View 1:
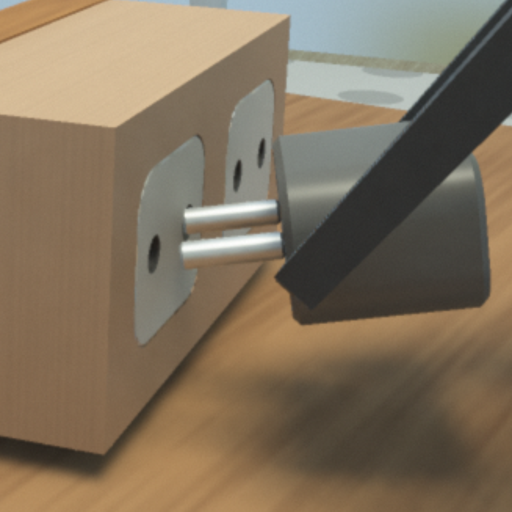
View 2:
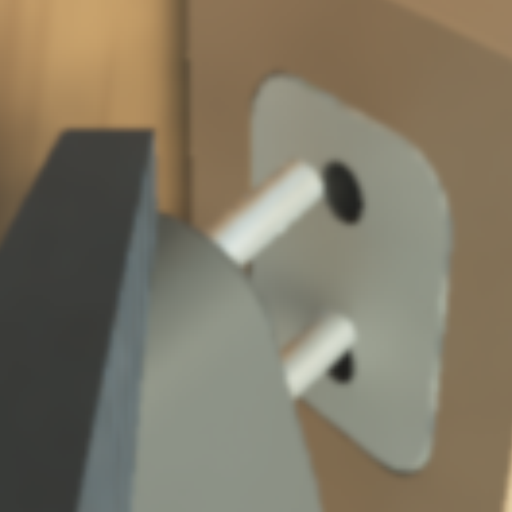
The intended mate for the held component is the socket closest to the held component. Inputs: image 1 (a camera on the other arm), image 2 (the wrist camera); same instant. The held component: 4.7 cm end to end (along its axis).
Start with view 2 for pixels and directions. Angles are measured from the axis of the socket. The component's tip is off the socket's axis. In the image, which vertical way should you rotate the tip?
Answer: Down
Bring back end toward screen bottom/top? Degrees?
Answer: Toward screen top, 18°
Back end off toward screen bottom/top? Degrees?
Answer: Toward screen bottom, 18°
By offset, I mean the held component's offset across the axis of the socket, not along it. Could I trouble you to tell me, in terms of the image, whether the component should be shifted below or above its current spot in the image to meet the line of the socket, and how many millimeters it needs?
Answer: Below, 2.6 mm
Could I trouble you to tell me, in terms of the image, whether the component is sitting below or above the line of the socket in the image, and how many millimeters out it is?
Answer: Above, 2.6 mm
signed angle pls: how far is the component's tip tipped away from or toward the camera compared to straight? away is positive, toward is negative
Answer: -2°
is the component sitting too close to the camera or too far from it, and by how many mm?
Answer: too close to the camera, 4.4 mm
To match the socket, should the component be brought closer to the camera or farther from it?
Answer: Farther
